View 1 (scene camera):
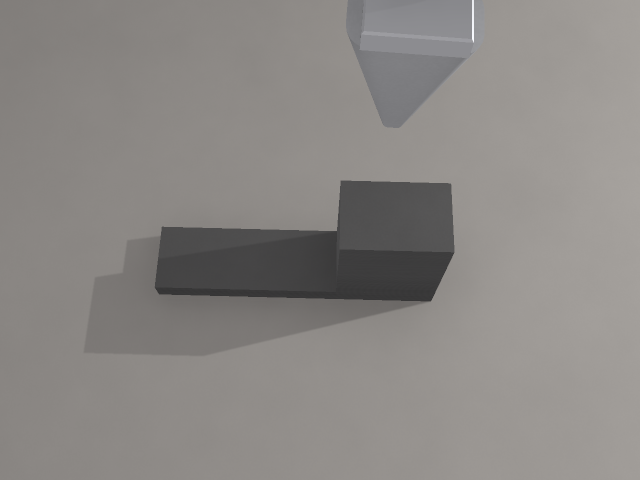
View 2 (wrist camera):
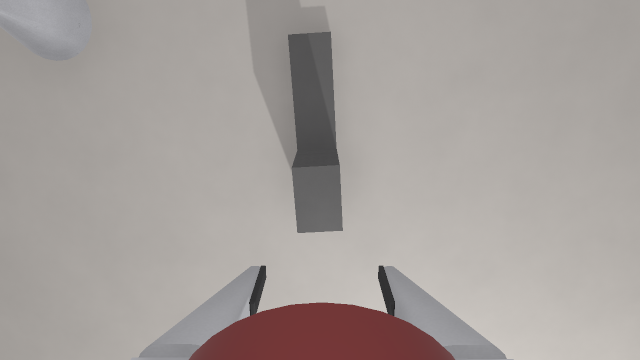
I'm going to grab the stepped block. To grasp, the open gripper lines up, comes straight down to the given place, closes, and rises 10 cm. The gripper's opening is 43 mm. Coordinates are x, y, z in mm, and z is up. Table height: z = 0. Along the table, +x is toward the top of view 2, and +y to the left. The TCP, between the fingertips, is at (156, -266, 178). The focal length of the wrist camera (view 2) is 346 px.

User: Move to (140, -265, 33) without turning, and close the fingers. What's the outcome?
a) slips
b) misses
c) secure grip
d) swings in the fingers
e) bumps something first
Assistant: c

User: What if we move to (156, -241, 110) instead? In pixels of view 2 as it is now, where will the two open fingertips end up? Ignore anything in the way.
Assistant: (241, 206) and (315, 206)

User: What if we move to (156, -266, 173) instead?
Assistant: (268, 263) and (375, 263)

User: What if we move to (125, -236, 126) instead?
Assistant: (230, 268) and (307, 268)
